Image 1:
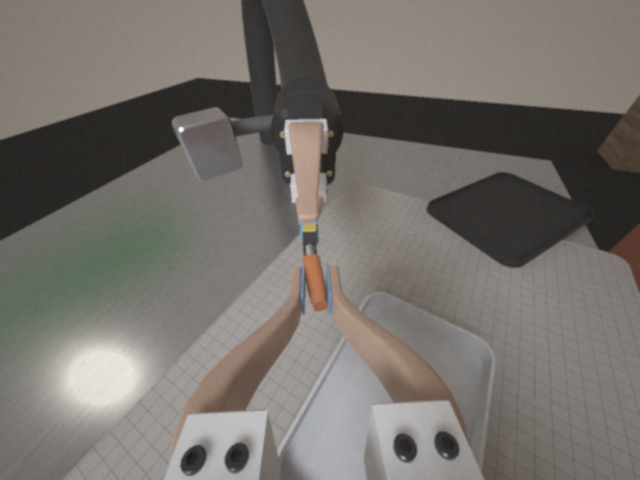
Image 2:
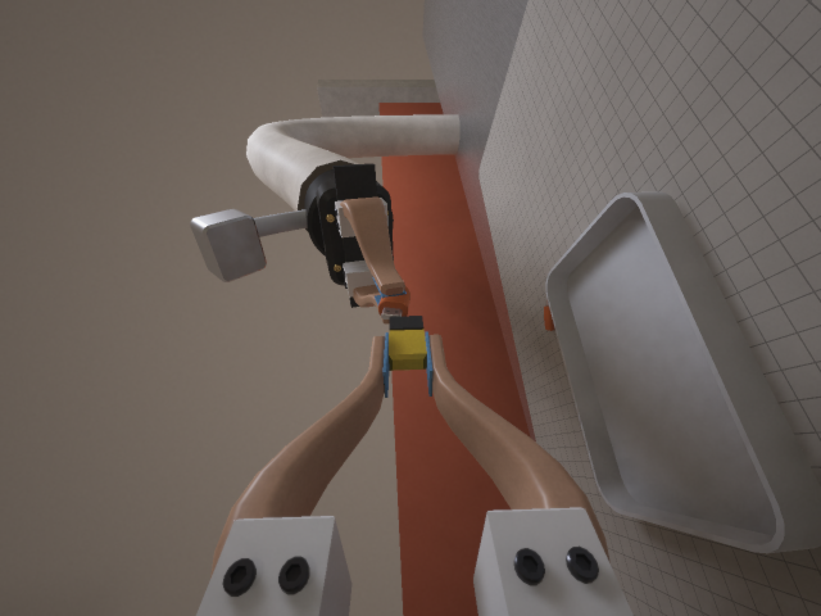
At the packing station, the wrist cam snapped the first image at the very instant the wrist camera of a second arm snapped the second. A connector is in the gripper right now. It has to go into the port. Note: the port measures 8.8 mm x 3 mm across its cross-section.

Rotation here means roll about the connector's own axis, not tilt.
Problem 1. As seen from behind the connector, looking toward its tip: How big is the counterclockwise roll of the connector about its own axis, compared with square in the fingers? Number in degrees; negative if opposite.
5.5
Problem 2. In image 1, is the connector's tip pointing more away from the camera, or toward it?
Away
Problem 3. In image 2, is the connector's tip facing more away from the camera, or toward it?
Toward
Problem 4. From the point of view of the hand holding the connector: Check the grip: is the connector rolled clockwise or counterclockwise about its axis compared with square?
Counterclockwise
